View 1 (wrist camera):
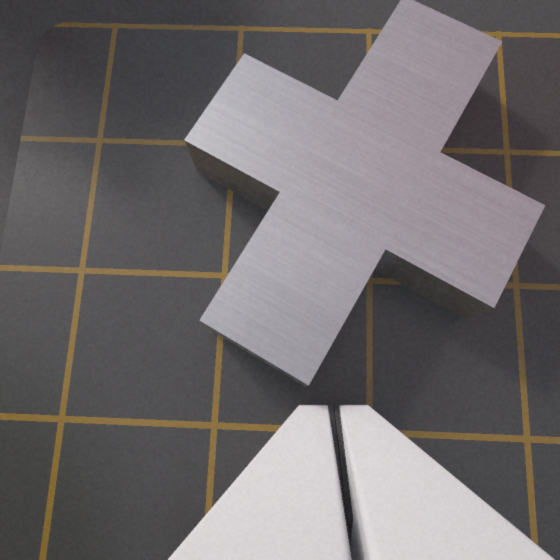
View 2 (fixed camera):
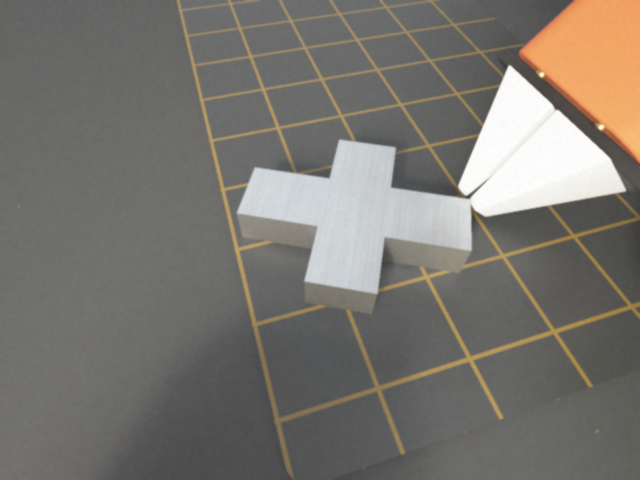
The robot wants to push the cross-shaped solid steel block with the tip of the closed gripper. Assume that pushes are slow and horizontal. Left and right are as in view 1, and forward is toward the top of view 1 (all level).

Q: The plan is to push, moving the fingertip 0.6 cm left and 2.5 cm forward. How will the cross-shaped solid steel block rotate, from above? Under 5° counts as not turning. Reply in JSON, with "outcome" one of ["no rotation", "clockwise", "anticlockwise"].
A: {"outcome": "clockwise"}
